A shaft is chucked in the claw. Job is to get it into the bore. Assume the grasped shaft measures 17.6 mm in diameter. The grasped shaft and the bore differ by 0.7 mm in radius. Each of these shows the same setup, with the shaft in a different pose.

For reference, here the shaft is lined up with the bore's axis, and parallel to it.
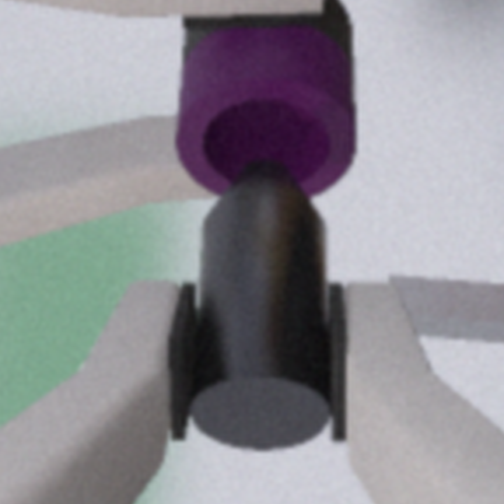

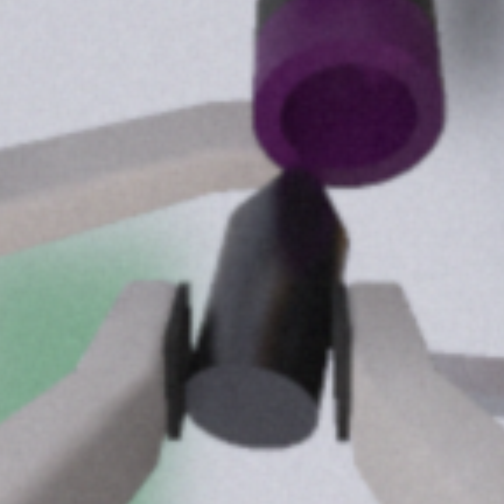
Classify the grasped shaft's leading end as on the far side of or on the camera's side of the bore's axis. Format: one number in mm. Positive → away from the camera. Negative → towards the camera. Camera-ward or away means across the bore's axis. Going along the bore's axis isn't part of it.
12.1

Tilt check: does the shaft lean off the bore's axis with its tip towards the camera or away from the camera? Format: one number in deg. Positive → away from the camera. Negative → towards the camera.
1
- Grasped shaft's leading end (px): (299, 187)

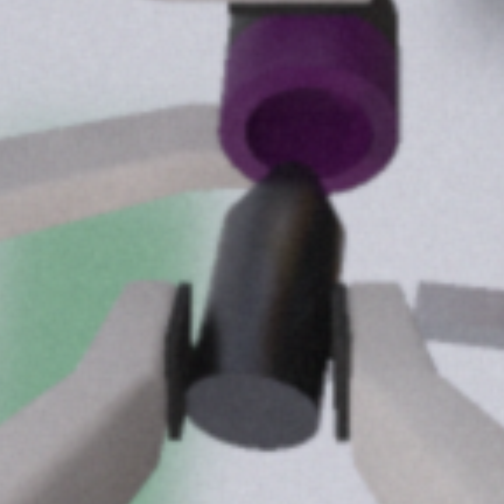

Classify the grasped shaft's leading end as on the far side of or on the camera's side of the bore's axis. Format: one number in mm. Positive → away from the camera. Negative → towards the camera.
1.7

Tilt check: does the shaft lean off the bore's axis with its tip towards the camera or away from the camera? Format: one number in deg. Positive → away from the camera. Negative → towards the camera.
0
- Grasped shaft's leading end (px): (294, 179)

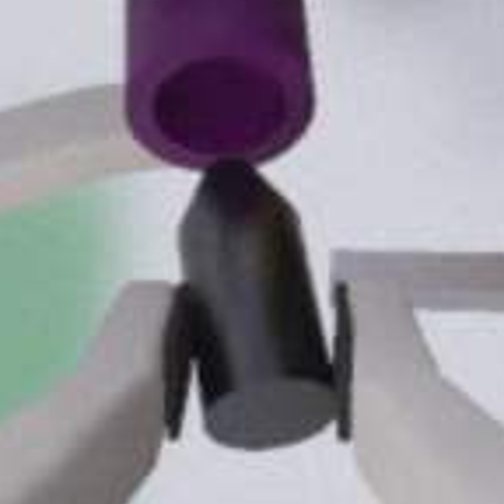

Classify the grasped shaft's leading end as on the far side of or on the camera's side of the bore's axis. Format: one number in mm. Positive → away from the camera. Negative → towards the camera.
9.5

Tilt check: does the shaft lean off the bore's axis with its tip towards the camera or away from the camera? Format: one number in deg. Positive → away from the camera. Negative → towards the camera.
-1
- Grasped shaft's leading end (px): (228, 174)

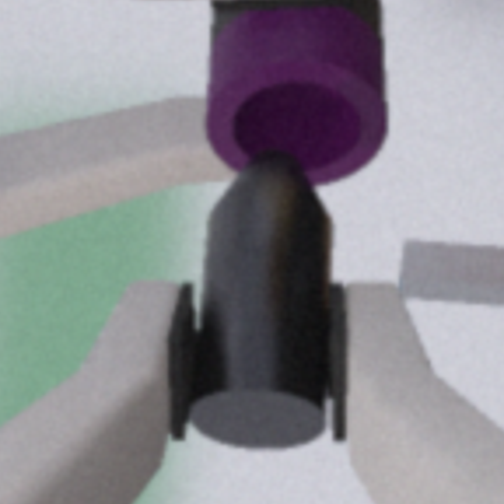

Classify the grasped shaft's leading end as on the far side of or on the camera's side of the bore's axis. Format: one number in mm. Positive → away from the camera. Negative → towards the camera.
-0.4

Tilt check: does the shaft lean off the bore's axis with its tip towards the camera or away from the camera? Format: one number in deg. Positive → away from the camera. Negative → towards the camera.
-4
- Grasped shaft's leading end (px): (274, 165)

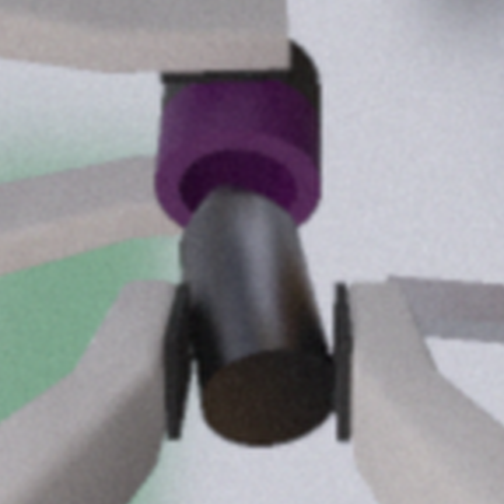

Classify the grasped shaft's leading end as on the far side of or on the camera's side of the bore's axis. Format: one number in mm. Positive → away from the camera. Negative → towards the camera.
-9.4

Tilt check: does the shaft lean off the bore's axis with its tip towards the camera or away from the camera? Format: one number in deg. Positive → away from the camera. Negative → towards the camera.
12
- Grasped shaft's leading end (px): (230, 204)

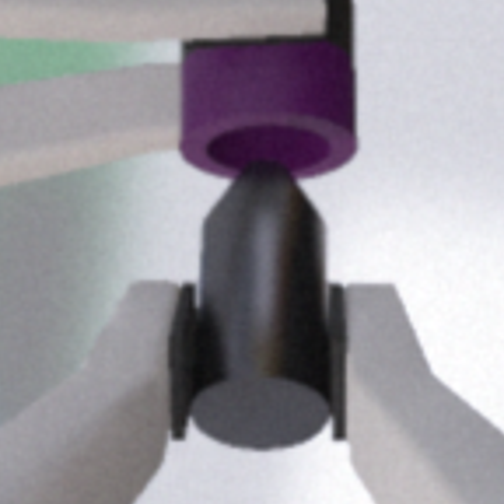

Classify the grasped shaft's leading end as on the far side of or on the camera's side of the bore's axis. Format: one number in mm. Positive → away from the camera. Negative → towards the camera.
-5.7

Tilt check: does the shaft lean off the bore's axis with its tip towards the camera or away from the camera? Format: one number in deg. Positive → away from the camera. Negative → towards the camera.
21
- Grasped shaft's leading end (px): (265, 176)

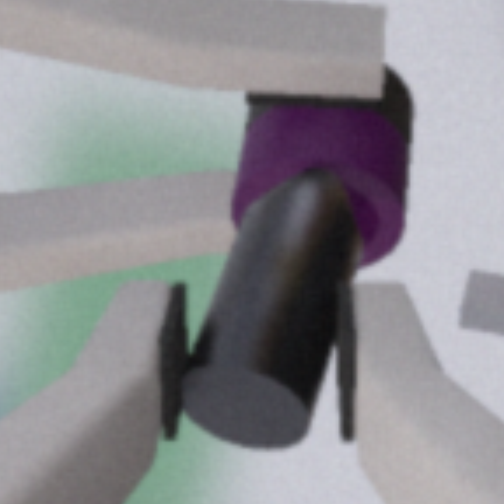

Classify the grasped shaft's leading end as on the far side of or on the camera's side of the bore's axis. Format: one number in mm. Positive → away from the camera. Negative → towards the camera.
-10.5

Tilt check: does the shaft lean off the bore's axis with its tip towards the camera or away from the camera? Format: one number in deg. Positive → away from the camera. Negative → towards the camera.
3
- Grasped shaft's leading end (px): (319, 186)
